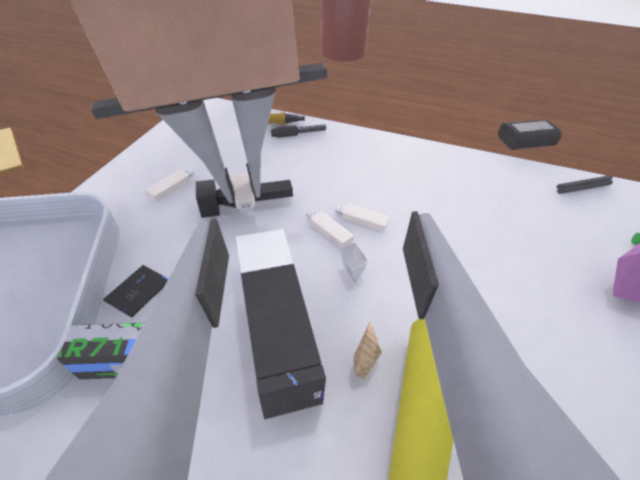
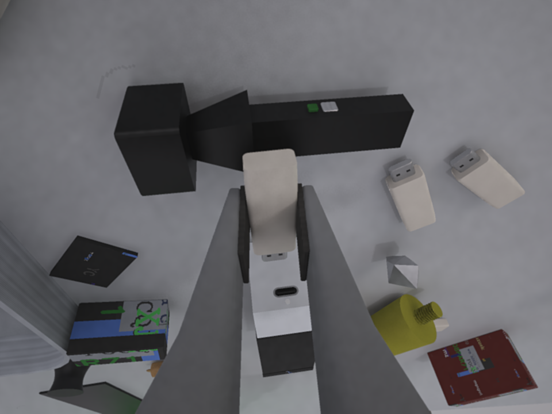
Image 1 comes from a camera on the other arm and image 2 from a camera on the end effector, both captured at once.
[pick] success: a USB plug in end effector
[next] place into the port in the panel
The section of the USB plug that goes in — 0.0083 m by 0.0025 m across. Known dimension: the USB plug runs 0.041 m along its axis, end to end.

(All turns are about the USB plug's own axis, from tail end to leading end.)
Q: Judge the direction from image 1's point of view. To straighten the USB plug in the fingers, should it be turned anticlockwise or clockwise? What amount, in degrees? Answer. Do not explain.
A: Anticlockwise, 5 deg
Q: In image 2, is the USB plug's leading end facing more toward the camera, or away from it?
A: Away
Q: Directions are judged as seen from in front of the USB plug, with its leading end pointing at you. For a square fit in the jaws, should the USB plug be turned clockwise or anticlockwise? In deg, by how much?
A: Anticlockwise, 5 deg
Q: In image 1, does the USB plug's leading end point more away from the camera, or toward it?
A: Toward
